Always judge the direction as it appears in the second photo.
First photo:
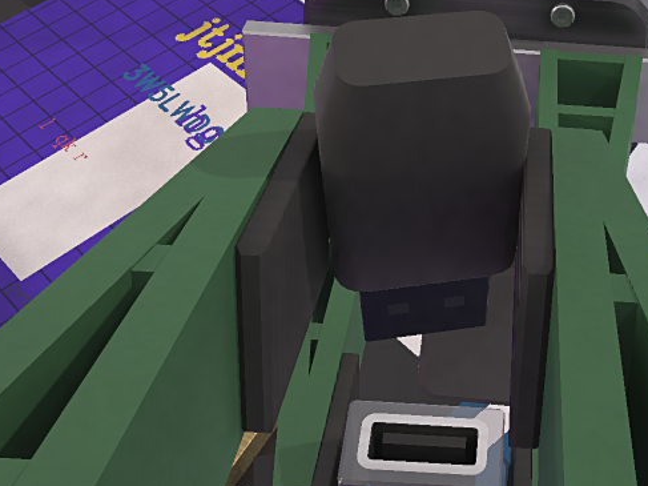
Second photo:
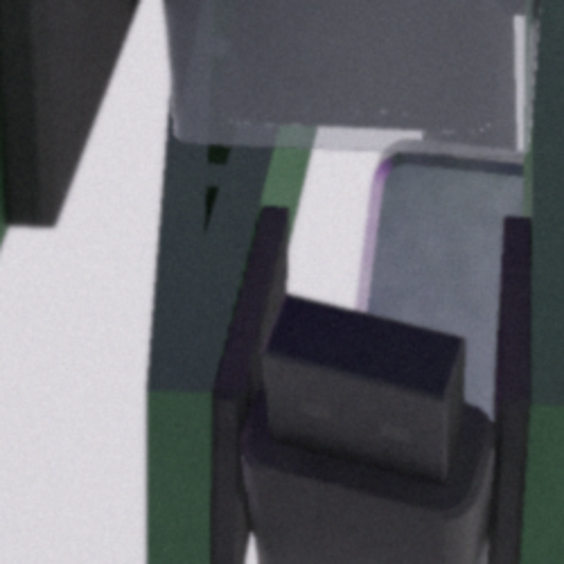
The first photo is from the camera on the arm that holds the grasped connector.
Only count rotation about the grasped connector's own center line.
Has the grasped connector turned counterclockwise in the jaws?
No

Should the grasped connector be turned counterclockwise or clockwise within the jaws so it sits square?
Counterclockwise

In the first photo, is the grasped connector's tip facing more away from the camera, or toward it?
Away

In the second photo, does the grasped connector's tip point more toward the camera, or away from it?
Toward
